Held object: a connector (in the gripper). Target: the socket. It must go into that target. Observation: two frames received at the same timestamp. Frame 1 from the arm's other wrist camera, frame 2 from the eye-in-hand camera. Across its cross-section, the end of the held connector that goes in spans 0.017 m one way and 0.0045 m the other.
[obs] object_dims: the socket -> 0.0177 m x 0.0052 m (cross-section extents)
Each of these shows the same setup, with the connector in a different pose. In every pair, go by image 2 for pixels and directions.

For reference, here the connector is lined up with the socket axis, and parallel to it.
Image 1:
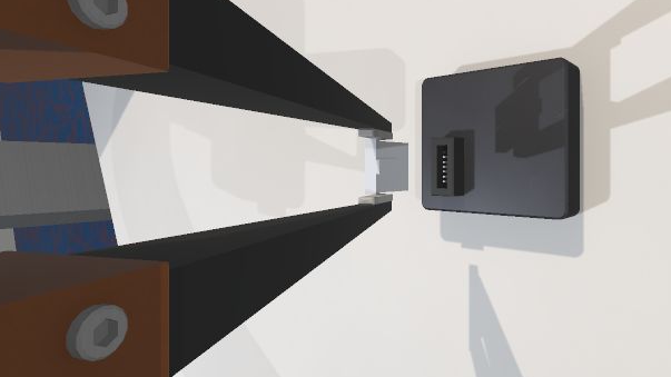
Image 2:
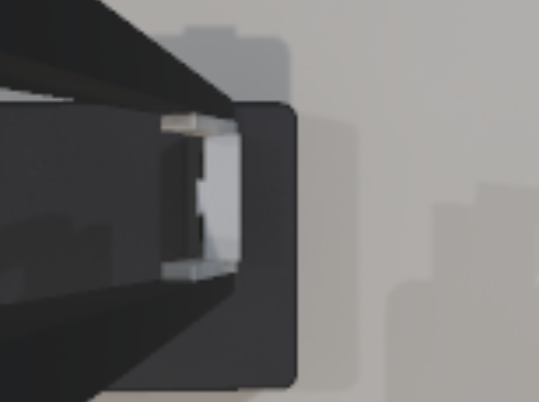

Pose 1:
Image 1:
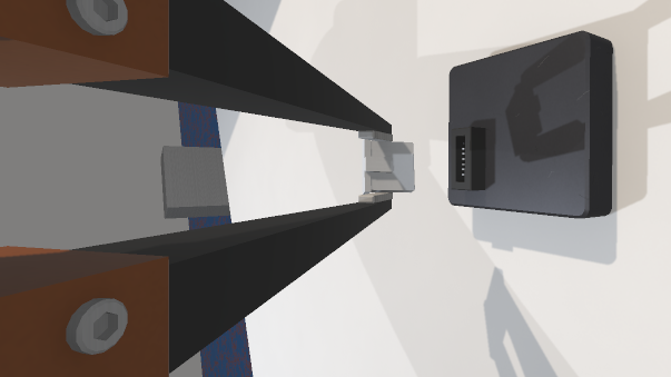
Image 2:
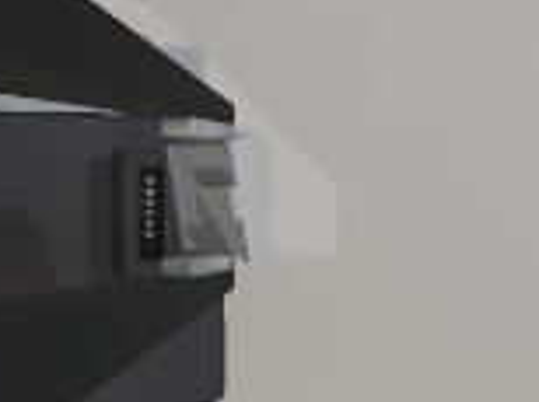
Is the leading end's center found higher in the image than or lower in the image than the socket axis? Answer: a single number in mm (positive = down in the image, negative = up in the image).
-4
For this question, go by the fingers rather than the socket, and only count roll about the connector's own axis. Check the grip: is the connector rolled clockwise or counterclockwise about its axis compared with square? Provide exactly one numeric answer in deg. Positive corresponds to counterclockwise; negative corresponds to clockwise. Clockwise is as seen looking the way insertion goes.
13

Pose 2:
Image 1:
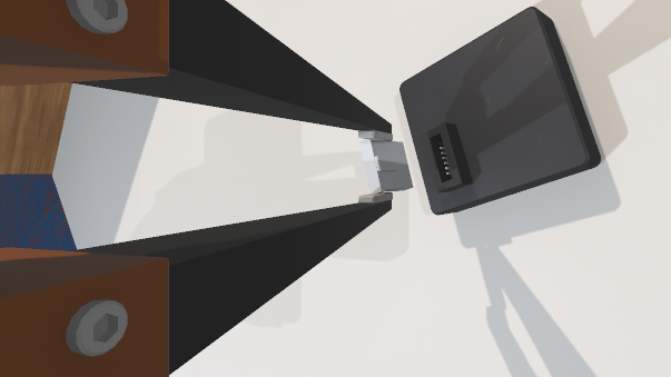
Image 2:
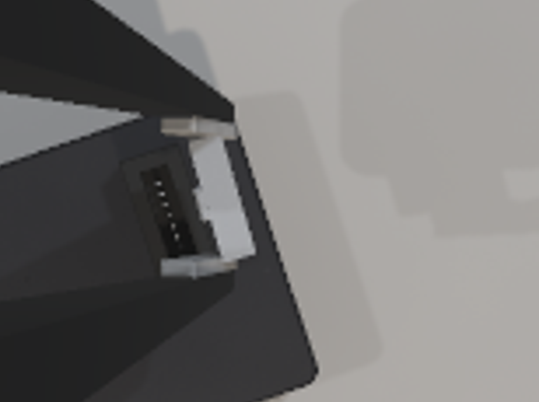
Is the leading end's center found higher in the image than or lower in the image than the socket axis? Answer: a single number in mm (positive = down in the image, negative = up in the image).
-3
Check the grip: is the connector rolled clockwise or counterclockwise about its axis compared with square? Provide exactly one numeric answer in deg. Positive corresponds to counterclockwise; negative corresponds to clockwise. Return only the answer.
16
